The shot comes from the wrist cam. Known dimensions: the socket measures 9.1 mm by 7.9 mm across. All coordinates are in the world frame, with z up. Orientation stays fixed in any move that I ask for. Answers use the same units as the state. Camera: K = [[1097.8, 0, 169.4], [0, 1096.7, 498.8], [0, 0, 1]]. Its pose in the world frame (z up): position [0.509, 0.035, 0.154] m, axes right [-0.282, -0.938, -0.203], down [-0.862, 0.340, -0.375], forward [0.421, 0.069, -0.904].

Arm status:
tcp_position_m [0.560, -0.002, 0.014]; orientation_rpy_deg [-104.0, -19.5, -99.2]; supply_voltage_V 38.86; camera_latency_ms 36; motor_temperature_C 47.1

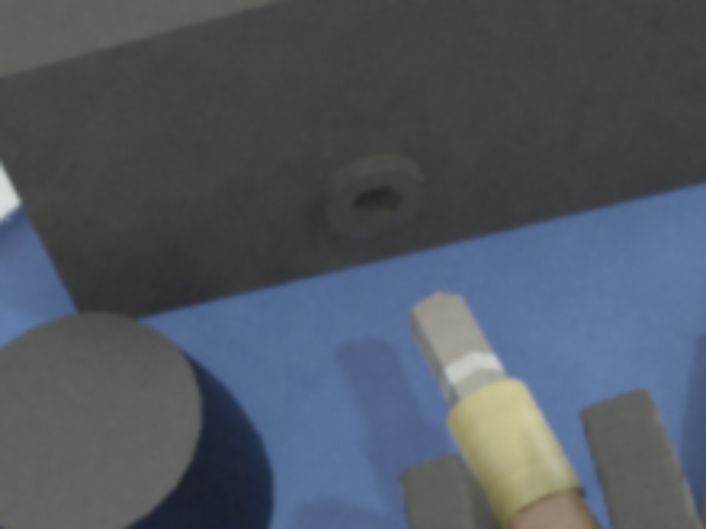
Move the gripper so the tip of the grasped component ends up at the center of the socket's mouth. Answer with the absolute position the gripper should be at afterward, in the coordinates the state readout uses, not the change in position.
[0.580, -0.001, 0.016]

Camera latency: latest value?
36 ms

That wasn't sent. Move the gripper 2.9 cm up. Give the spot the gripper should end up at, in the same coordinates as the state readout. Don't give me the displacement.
[0.560, -0.002, 0.043]
